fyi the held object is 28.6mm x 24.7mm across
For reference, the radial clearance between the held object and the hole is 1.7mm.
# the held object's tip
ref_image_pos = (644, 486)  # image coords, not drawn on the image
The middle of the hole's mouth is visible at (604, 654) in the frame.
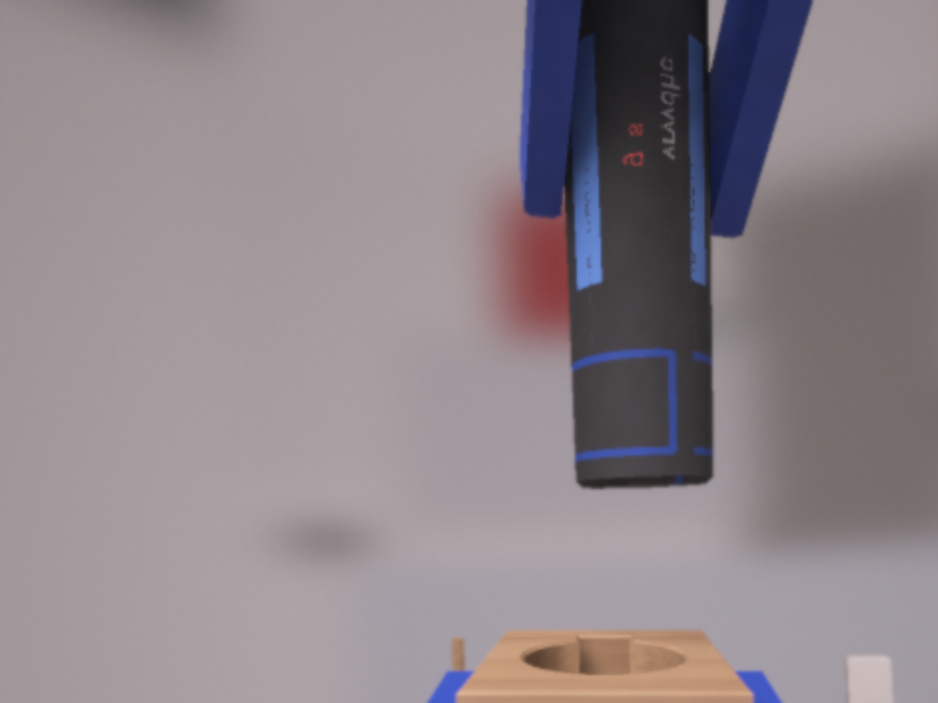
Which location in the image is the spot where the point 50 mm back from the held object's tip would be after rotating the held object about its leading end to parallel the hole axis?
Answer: (646, 187)

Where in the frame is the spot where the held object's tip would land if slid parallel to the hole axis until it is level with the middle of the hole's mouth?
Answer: (643, 645)

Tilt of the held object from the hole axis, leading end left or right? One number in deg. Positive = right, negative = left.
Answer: 2

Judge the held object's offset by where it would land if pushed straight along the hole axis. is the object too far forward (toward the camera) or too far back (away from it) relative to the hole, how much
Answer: too far back, 7.8 mm

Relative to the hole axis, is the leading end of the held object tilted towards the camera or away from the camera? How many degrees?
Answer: 0°

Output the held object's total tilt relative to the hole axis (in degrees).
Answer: 2°
